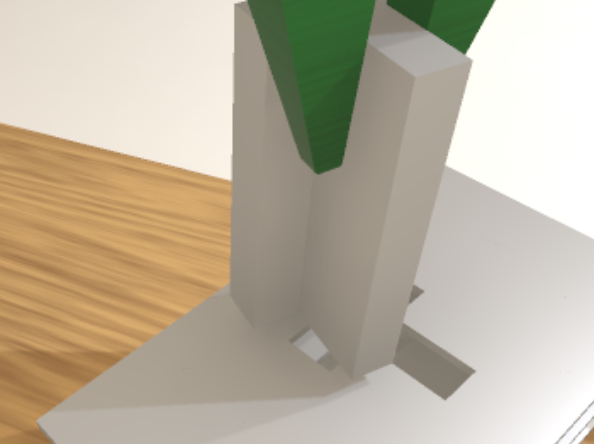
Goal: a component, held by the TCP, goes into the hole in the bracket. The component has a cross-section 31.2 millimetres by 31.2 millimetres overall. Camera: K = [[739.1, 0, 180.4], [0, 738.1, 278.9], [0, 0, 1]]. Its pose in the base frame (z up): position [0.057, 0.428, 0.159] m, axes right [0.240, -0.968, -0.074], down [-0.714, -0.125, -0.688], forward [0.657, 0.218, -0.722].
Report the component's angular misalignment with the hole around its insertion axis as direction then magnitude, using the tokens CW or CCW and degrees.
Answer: CW 16

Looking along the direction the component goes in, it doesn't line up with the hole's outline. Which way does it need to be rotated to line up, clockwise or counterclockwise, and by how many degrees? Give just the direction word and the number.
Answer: counterclockwise 16

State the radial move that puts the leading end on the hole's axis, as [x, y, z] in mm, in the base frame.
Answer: [0.5, -14.3, 0.0]

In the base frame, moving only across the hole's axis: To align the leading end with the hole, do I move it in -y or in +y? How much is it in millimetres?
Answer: -y, 14.3 mm

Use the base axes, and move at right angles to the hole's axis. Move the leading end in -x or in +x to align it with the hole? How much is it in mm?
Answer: +x, 0.5 mm

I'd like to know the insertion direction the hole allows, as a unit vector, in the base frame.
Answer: [0.00, 0.00, -1.00]

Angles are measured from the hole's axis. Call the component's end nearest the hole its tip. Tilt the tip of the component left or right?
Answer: Right

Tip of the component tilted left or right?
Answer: Left

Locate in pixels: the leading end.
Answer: (329, 319)

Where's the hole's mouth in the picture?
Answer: (395, 341)

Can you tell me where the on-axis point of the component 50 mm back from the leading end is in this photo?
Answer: (361, 115)

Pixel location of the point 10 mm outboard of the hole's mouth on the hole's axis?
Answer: (402, 310)

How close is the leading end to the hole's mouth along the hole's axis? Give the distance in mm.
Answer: 4.8 mm

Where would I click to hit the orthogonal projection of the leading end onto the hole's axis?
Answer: (398, 326)

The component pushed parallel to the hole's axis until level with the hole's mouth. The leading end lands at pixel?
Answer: (327, 333)

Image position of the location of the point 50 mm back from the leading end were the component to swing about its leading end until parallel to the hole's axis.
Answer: (350, 120)
